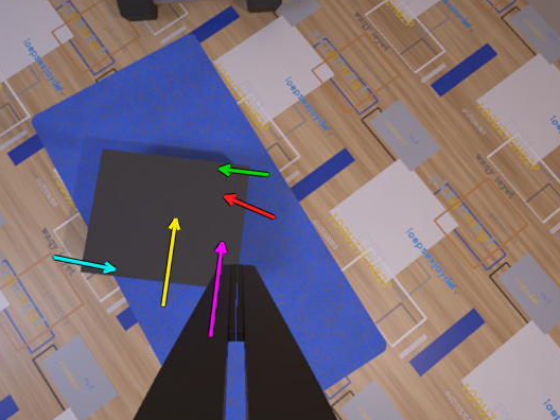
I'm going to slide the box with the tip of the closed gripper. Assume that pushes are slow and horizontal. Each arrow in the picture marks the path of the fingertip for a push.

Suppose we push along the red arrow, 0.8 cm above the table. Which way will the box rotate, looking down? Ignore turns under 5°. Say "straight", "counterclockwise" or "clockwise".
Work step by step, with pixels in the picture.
The push goes from (273, 217) to (225, 196).
In the picture, it goes mostly left.
The center of mass is at (172, 220).
The push's line passes above the center of mass.
Pushing left, above the center of mass, turns it counterclockwise.
Answer: counterclockwise
